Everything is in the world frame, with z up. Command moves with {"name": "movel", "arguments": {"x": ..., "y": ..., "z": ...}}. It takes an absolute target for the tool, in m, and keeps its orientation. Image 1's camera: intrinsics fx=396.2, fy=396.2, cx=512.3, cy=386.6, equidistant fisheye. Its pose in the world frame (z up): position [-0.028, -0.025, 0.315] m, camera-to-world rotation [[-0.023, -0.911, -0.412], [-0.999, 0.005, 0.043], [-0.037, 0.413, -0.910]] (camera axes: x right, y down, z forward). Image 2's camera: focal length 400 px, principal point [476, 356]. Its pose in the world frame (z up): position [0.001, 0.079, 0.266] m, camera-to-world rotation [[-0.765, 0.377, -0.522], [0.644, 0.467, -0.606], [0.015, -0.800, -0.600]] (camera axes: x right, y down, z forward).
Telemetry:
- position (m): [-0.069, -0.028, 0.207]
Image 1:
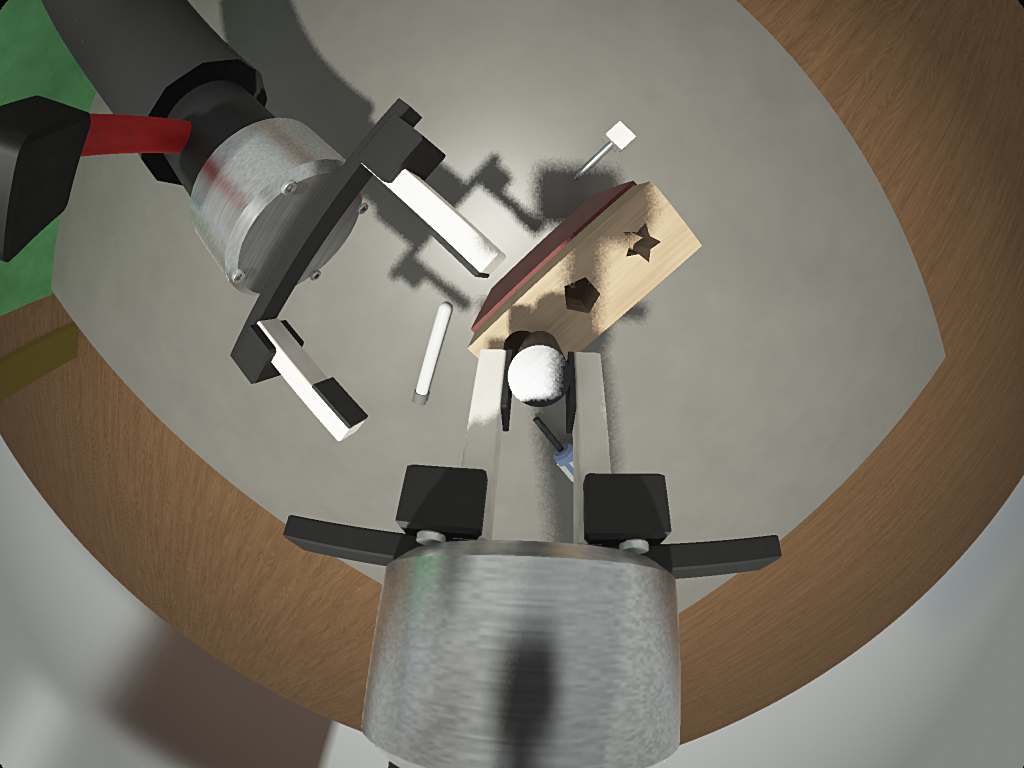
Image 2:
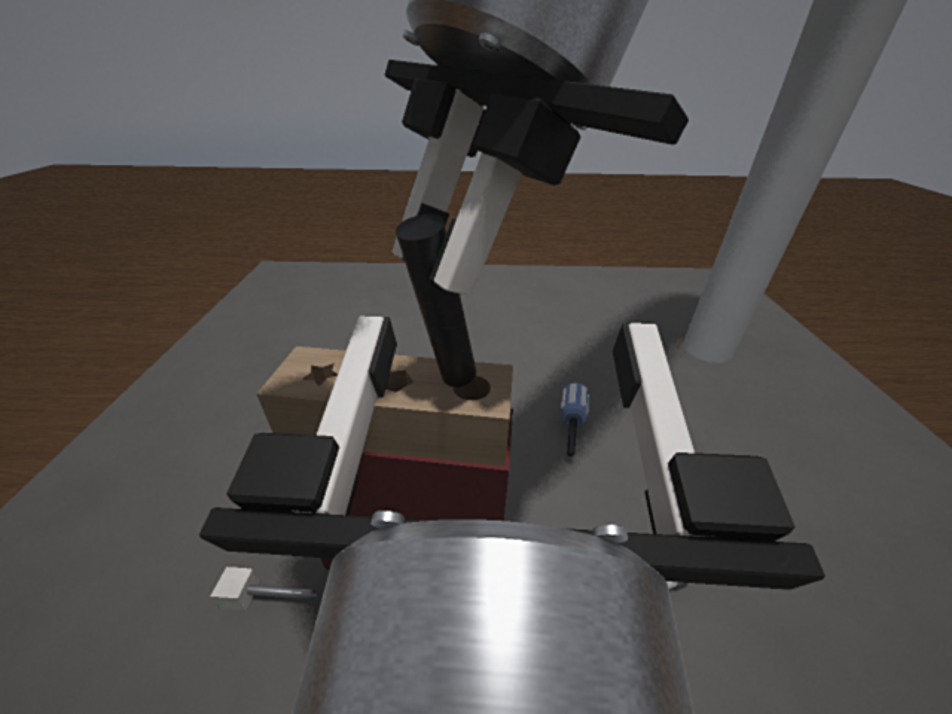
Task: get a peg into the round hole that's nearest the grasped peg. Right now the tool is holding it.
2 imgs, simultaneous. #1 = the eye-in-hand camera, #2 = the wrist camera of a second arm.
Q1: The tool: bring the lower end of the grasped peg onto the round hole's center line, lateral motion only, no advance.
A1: {"name": "movel", "arguments": {"x": -0.070, "y": -0.020, "z": 0.207}}
